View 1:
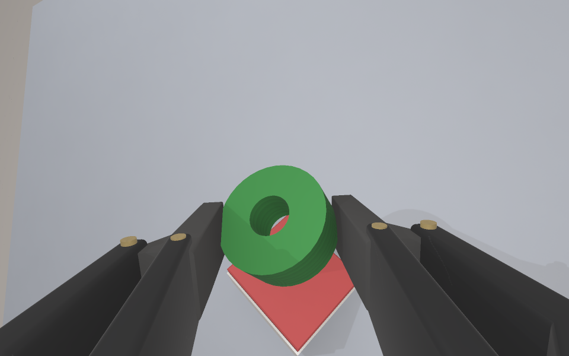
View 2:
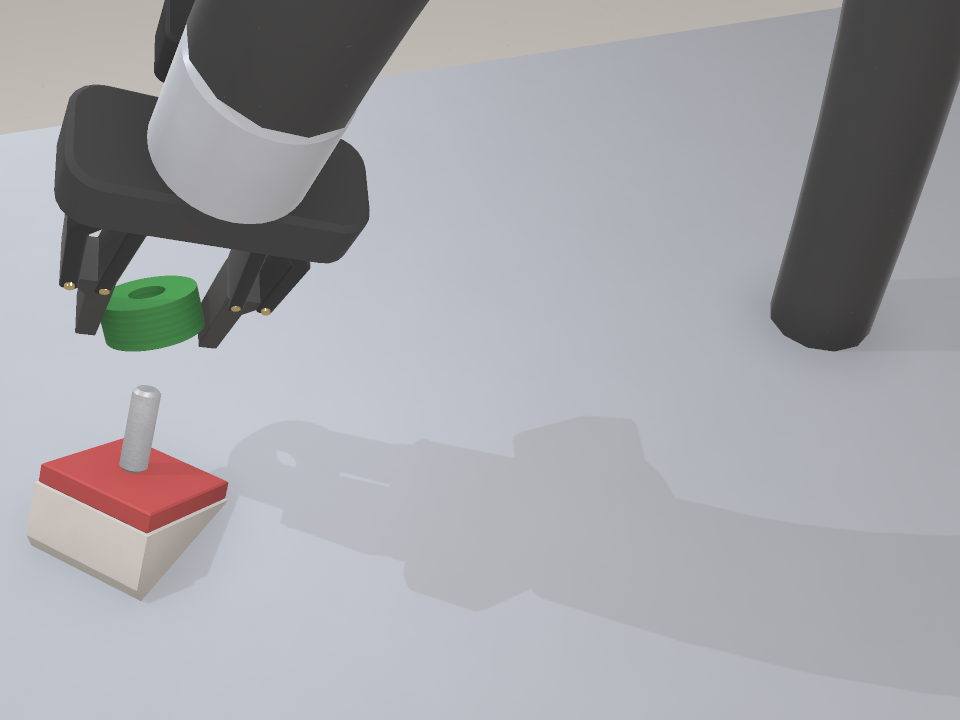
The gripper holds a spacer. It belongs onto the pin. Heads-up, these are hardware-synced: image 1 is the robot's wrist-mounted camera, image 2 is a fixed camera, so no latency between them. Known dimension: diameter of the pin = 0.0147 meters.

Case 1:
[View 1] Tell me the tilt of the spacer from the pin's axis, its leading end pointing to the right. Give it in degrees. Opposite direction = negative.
21.3
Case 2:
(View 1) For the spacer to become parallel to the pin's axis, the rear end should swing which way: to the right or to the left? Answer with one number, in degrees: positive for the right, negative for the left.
21.3
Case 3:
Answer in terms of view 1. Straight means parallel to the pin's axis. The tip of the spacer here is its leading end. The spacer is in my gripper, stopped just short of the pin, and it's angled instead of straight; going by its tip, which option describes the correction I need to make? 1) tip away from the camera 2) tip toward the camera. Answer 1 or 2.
2
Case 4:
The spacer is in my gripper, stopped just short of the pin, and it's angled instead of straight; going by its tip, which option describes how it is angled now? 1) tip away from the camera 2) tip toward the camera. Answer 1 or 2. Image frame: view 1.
1
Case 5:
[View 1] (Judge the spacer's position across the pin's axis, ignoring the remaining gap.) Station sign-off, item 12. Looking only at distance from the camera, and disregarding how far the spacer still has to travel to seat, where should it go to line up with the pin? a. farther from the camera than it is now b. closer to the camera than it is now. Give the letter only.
a
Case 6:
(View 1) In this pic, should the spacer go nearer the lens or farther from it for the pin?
Farther
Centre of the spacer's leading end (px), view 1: (287, 232)
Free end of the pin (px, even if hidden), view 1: (290, 245)
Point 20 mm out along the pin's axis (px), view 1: (290, 231)
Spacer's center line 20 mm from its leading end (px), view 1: (270, 216)
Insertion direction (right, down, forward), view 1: [0.02, 0.54, 0.84]
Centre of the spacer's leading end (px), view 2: (156, 332)
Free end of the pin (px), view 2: (147, 388)
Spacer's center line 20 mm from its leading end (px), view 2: (147, 295)
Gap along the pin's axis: 34 mm
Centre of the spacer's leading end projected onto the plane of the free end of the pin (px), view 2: (144, 392)
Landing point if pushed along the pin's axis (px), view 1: (287, 255)
